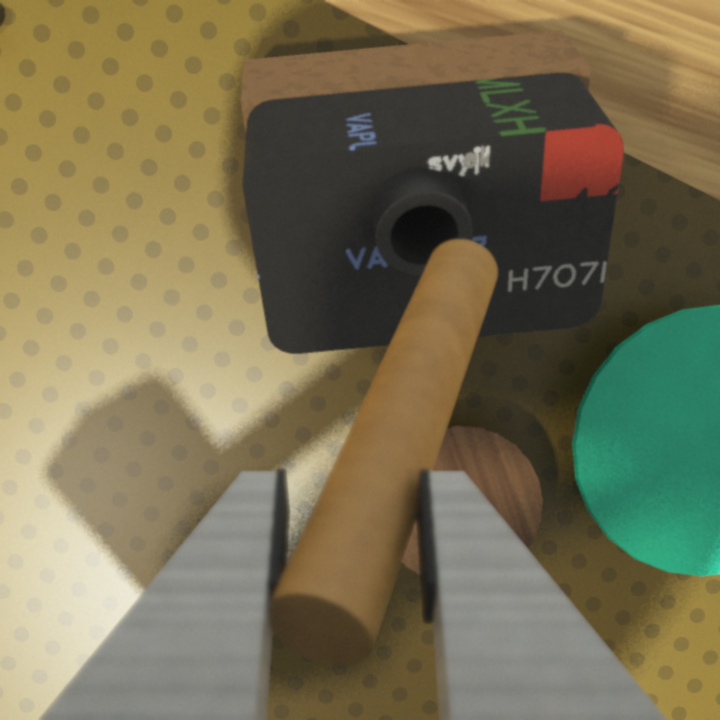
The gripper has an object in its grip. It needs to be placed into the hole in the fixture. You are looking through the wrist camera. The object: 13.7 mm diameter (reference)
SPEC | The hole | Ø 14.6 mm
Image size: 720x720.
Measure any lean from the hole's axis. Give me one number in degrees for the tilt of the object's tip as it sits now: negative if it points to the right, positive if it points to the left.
-20.0°

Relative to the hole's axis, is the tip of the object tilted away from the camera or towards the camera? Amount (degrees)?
away, 7.6°

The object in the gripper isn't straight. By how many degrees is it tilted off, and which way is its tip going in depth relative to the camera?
7.6°, tip away from the camera

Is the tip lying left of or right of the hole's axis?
right

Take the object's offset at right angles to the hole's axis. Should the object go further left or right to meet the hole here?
left
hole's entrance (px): [424, 235]
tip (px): [462, 270]
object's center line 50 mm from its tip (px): [396, 437]
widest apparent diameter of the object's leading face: 69 px
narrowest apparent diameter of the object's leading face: 58 px
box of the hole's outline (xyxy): [390, 205, 458, 264]
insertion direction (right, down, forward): [-0.07, -0.64, 0.77]
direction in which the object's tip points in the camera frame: [0.30, -0.60, 0.74]
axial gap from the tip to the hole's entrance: 16.7 mm
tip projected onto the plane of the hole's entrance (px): [449, 226]
